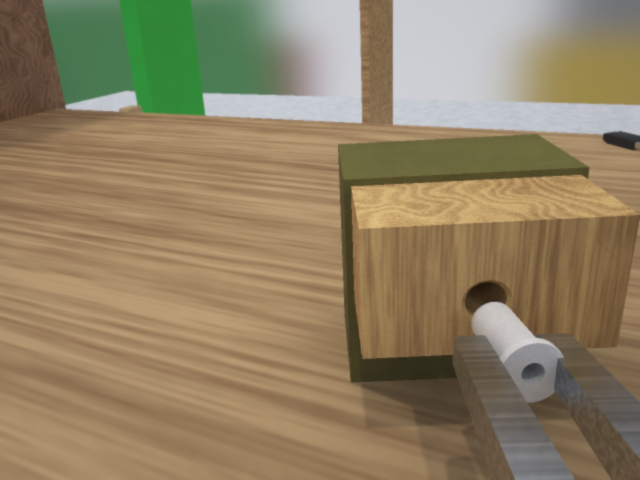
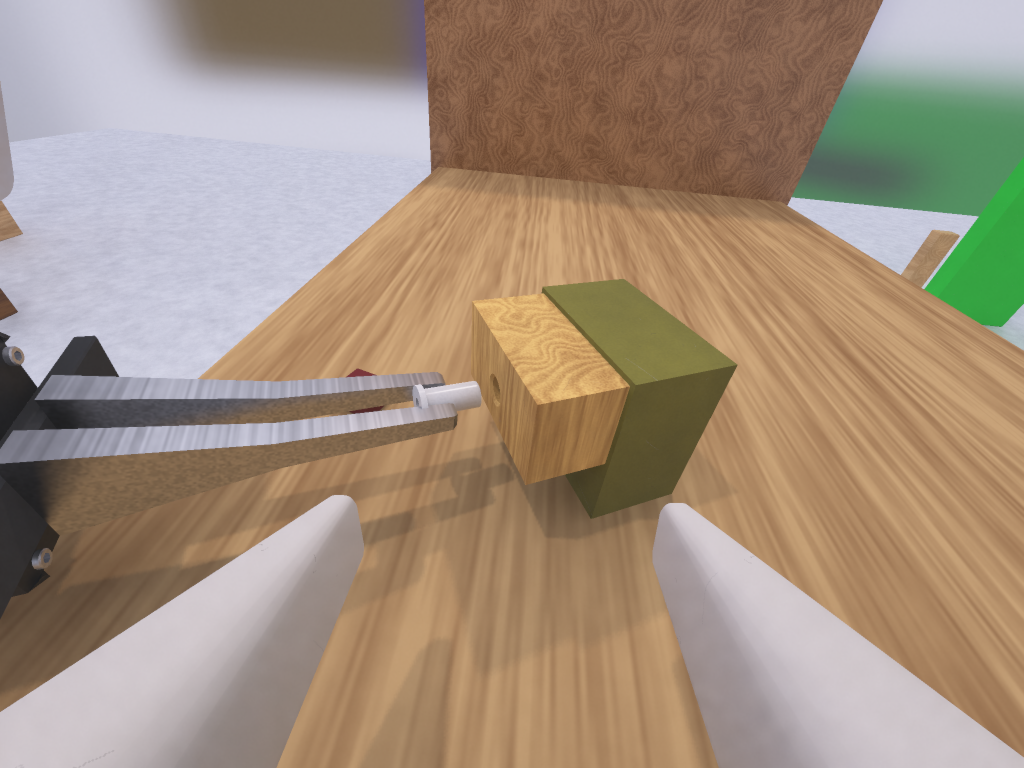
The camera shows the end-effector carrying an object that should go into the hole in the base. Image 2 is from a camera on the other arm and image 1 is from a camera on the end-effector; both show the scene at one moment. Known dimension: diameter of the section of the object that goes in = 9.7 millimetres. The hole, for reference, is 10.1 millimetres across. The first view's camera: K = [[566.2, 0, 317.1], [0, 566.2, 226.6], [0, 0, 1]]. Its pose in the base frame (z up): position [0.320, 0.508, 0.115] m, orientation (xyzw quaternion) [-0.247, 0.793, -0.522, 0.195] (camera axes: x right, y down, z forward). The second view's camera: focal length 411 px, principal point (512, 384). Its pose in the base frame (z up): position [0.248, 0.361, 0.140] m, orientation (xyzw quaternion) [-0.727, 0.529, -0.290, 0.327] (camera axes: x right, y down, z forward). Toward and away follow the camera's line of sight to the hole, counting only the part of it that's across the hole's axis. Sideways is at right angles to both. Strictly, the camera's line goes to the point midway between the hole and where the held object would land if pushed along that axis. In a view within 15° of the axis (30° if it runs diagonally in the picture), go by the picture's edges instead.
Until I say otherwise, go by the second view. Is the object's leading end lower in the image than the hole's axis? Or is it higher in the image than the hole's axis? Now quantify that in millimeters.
lower, 0.2 mm
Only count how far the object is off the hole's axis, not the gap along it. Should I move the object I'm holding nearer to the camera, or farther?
I should move it nearer.
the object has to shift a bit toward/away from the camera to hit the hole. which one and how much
toward, 1.1 mm
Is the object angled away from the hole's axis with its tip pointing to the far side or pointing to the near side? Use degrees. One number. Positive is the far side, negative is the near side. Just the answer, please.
6
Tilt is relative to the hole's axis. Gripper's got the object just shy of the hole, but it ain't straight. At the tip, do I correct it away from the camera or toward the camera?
Toward
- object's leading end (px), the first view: (492, 321)
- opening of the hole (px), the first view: (487, 302)
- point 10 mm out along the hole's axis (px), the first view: (499, 325)
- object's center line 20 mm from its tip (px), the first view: (530, 369)
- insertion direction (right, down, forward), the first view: [0.00, -0.38, 0.92]
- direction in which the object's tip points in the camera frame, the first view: [-0.07, -0.31, 0.95]
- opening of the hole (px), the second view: (494, 390)
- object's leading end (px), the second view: (476, 394)
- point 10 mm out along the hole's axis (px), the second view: (468, 394)
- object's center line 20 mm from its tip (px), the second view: (421, 403)
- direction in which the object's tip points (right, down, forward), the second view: [0.90, -0.15, 0.42]
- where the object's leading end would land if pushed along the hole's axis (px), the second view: (494, 390)
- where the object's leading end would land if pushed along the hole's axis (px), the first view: (484, 306)
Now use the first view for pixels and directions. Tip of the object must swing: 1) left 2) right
2
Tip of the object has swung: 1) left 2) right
1
